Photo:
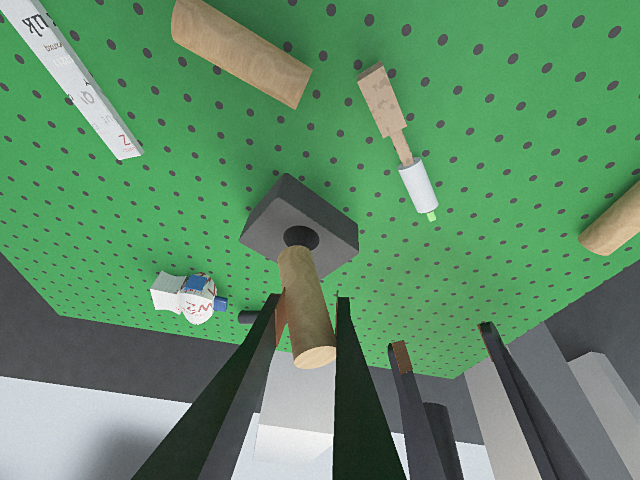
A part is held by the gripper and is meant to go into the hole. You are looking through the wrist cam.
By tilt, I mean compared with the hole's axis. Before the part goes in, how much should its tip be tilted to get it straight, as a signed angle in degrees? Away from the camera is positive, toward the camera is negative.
-4°
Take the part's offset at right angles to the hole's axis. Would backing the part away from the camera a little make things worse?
No
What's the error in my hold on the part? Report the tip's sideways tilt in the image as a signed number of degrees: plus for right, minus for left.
-17°
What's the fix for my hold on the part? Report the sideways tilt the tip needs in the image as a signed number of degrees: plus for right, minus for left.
17°
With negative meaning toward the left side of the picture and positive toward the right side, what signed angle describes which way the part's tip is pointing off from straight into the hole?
-17°
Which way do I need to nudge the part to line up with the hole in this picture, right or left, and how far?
Right, 1.7 mm
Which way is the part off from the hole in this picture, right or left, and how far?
Left, 1.7 mm
